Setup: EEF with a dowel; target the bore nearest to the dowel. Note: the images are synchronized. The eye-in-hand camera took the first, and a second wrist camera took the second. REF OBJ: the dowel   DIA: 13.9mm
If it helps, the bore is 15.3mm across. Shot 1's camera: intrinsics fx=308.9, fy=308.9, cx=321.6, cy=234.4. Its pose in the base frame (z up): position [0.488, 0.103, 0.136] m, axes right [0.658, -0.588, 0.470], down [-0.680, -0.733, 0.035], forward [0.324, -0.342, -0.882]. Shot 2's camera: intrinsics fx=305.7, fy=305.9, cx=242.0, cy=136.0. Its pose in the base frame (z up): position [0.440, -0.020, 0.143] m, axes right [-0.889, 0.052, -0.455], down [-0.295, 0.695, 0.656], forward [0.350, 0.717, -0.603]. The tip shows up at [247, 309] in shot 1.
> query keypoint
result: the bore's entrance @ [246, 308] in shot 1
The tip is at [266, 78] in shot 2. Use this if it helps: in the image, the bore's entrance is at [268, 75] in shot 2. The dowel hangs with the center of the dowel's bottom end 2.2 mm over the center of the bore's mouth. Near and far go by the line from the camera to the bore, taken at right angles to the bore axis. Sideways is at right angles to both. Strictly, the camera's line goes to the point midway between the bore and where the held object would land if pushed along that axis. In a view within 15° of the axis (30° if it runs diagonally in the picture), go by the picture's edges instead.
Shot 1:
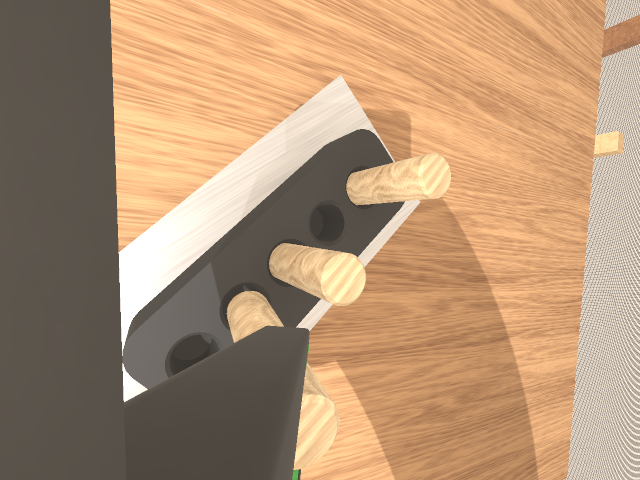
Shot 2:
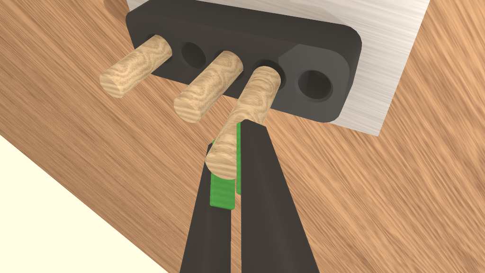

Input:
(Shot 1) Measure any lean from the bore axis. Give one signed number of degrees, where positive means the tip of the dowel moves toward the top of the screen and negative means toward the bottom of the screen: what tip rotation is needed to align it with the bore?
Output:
-7
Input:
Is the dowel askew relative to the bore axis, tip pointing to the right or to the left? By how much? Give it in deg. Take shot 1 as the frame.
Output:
right, 5°
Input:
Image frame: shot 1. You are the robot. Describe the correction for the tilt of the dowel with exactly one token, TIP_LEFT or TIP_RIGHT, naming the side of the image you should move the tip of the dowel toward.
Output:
TIP_LEFT
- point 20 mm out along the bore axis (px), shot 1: [264, 325]
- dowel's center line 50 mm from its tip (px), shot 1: [292, 408]
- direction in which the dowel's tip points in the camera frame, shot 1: [-0.39, -0.15, 0.91]
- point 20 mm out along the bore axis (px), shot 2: [250, 100]
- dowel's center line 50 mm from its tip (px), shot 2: [229, 153]
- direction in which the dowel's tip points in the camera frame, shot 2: [0.32, -0.67, 0.67]
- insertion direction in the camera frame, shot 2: [0.45, -0.66, 0.60]
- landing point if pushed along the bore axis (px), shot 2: [268, 75]
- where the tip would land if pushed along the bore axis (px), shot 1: [246, 308]
